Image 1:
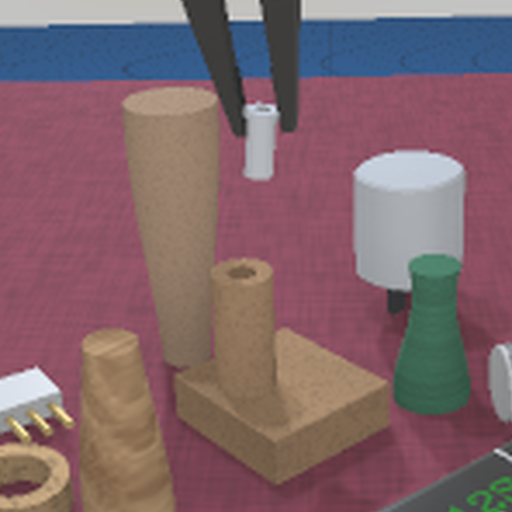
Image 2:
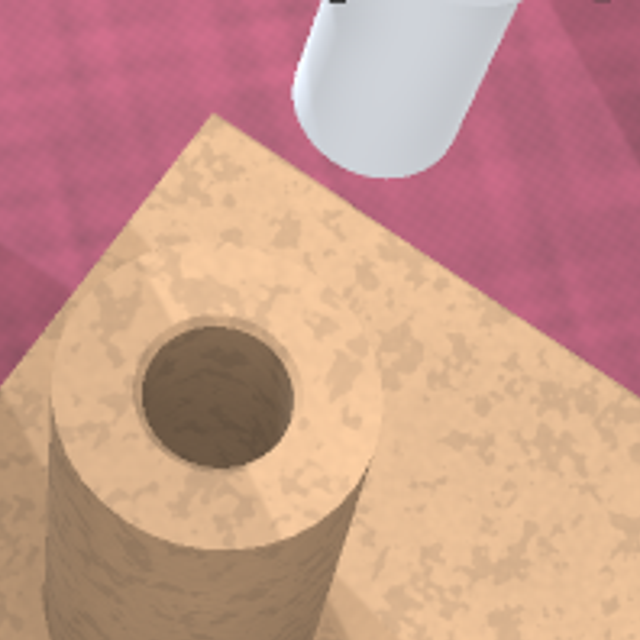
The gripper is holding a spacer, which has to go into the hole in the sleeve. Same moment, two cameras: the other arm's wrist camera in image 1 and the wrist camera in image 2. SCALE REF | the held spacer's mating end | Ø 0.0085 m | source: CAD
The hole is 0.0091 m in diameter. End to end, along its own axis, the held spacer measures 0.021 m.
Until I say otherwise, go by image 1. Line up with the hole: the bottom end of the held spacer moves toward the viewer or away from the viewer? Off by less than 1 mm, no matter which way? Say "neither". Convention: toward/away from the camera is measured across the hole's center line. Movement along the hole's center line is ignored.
toward
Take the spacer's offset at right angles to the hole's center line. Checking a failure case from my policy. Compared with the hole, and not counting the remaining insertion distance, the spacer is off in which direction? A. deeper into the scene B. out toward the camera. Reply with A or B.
A
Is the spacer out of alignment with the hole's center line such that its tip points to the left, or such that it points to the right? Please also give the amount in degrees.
left, 6 degrees
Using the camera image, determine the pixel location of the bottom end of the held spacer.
(258, 174)
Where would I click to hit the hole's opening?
(241, 271)
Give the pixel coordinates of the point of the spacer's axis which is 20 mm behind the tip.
(262, 111)
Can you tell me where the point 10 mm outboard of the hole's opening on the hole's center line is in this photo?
(240, 242)
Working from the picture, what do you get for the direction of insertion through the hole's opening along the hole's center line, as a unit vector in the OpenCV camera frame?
[0.04, 0.98, 0.21]
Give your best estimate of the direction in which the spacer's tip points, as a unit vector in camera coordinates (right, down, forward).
[-0.06, 0.98, 0.20]
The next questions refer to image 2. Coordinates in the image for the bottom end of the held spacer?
(376, 101)
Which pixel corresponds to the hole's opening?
(218, 393)
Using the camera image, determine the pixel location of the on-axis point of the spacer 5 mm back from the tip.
(398, 51)
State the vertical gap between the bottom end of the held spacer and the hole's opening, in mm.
32 mm
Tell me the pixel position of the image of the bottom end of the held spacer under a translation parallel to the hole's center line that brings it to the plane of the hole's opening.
(315, 346)
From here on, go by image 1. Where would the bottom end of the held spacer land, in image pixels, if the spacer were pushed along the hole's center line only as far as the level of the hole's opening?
(262, 269)
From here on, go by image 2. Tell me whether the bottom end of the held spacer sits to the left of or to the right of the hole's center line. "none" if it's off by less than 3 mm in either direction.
right
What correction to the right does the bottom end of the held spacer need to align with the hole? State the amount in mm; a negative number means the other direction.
-5
